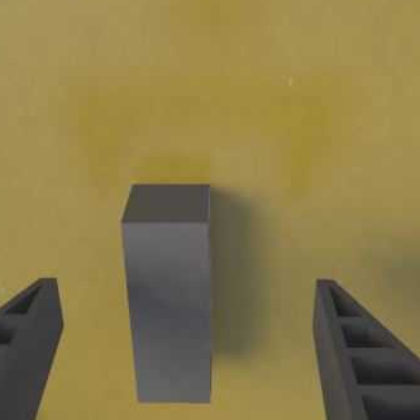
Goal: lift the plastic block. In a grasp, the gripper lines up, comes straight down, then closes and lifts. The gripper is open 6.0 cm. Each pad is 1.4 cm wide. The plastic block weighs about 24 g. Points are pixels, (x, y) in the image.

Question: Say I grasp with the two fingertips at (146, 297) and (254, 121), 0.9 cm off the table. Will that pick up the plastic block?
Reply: No.
